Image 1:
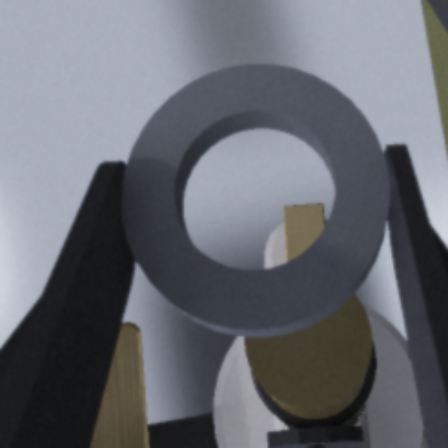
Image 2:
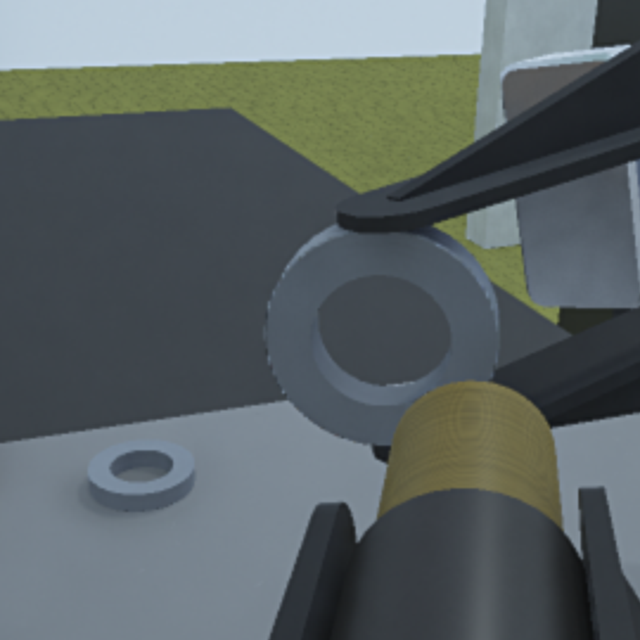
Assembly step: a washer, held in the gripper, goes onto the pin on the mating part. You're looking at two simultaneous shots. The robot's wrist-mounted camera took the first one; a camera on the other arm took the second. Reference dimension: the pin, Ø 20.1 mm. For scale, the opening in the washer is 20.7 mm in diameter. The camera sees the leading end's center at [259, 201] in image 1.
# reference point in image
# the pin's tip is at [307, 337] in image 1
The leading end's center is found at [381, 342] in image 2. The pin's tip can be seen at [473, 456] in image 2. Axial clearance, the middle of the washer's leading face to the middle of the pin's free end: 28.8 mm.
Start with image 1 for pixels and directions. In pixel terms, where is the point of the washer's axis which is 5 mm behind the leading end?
[255, 191]
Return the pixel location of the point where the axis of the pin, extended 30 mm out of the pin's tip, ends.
[300, 304]
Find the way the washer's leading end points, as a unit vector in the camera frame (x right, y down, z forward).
[0.09, 0.47, 0.88]
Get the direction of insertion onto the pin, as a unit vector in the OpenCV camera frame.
[0.08, 0.48, 0.88]
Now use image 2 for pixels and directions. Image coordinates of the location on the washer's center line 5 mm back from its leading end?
[384, 329]
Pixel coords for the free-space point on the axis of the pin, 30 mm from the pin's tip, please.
[478, 361]
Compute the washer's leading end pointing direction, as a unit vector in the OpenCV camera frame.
[-0.04, 0.35, -0.93]
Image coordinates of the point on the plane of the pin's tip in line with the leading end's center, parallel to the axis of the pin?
[356, 430]
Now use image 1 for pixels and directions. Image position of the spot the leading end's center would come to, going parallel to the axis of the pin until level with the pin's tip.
[273, 250]
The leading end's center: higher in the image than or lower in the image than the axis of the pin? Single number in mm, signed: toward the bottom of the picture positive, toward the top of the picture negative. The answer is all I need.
-13.5
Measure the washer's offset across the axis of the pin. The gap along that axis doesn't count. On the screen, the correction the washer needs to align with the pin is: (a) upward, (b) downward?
(b) downward
